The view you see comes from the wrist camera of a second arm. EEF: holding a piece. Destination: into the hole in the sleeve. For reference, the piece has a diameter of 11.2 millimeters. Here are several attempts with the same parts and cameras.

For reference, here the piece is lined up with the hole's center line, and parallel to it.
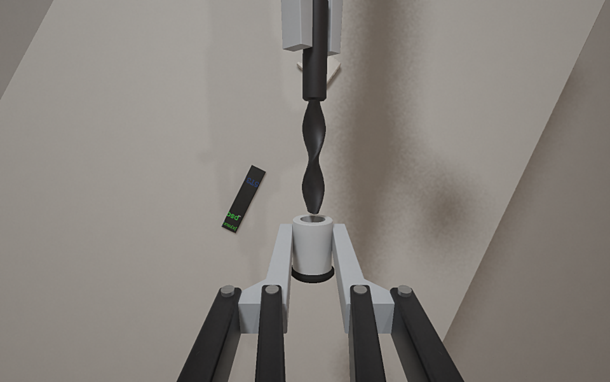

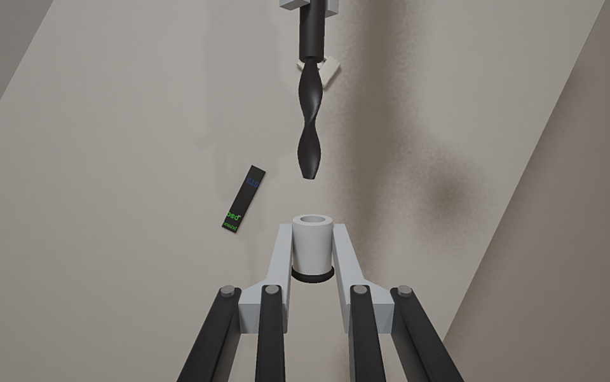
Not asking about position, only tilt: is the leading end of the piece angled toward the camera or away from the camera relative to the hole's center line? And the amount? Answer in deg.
1 degree toward

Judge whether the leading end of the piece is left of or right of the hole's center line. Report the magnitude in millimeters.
2.3 mm left
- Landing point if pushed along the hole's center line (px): x=308, y=220

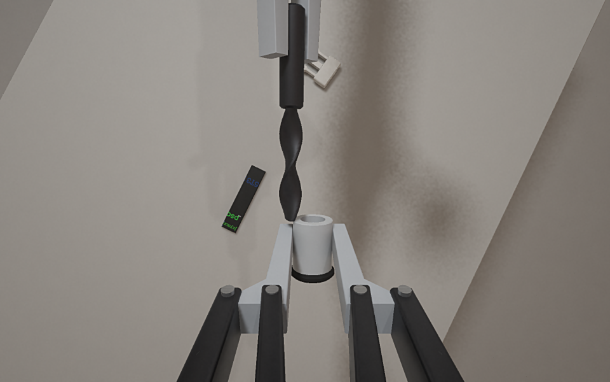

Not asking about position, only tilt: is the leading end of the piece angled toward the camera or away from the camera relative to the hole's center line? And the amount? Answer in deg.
1 degree away

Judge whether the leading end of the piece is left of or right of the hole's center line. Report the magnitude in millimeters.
11.2 mm left
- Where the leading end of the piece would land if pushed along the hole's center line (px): x=290, y=218

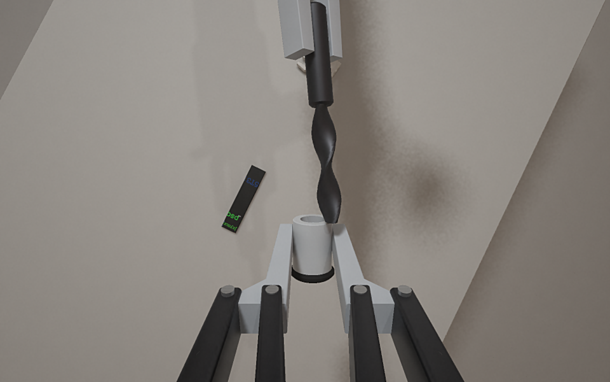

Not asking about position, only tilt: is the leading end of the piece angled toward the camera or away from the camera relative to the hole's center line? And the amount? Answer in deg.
6 degrees toward

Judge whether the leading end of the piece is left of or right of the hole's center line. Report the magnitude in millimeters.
8.7 mm right
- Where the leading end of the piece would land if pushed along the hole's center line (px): x=331, y=225

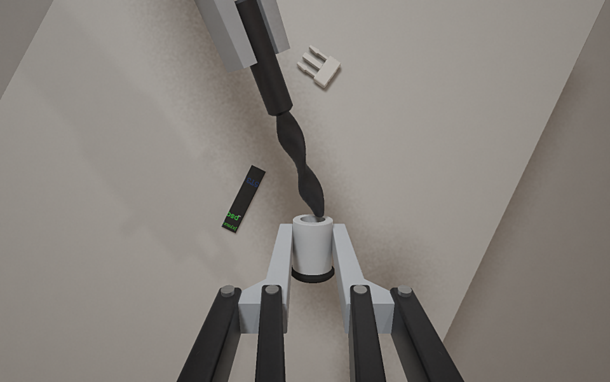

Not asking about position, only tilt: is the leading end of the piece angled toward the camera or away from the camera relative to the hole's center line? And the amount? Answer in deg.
18 degrees away

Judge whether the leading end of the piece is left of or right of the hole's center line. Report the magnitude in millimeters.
2.8 mm right
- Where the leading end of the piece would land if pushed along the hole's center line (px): x=318, y=218

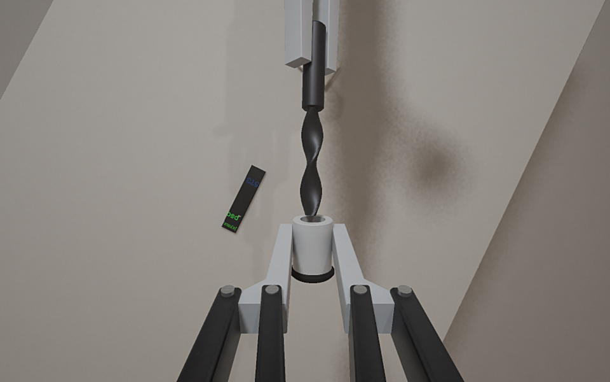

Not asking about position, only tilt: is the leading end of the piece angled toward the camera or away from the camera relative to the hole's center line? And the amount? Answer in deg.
12 degrees toward

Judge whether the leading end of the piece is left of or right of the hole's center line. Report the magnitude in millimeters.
1.2 mm left
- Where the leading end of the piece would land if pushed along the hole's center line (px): x=310, y=218

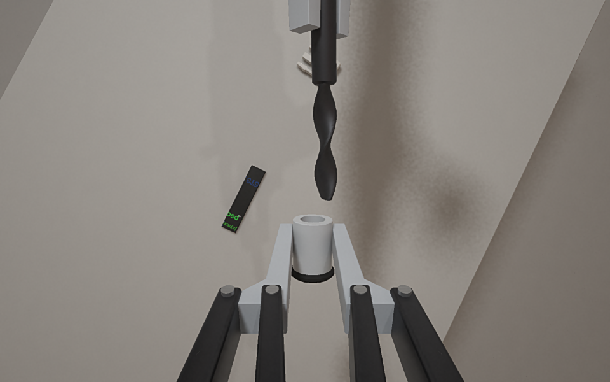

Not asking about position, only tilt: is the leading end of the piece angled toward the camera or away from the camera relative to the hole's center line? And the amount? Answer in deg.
2 degrees away

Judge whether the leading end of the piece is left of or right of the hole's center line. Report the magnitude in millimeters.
6.3 mm right
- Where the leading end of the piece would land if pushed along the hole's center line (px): x=325, y=219

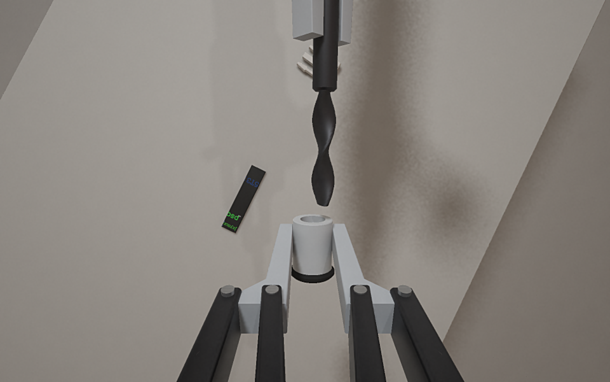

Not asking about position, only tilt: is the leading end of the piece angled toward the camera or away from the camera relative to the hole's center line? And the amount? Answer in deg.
0 degrees

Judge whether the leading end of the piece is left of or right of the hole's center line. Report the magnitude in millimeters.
4.6 mm right
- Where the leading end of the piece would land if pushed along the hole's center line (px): x=322, y=219
